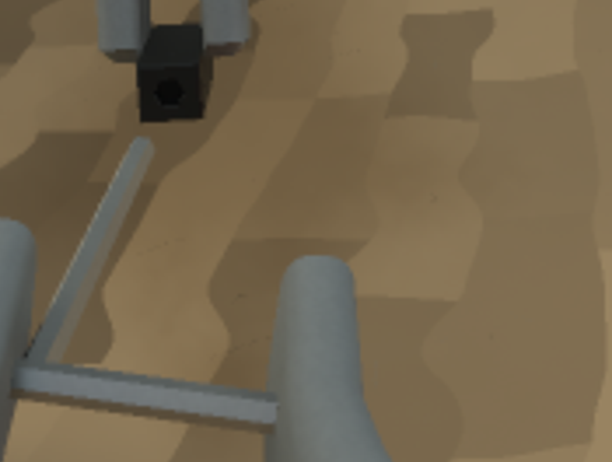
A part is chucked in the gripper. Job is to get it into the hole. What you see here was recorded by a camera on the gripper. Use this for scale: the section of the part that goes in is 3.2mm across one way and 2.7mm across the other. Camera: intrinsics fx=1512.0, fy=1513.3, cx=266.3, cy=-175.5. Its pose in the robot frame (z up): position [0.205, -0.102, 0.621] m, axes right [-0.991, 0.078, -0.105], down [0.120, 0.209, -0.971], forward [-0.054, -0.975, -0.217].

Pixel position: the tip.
[142, 148]
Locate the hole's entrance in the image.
[169, 93]
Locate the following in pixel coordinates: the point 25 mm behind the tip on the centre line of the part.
[103, 228]
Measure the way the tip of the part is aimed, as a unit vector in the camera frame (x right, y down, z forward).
[0.08, -0.12, 0.99]
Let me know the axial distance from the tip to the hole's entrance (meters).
0.0255
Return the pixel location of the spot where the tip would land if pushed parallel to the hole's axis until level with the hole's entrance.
[162, 89]
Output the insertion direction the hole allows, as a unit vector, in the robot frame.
[-0.09, -0.99, -0.12]
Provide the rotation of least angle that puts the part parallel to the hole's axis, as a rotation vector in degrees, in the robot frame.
[1, 0, 3]
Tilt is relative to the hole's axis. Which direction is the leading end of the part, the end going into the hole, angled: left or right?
right
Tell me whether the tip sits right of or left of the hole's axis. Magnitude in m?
0.0010 m left
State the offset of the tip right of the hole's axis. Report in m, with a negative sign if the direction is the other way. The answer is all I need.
-0.0010
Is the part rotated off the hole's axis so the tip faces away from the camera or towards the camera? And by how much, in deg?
2° towards
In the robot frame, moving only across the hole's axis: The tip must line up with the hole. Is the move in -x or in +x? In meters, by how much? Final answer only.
0.0008 m -x
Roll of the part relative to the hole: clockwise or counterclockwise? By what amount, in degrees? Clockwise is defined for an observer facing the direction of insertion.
Unclear from this view: probably between 38° clockwise and 1° clockwise. I'd look again from closer, or from another side.
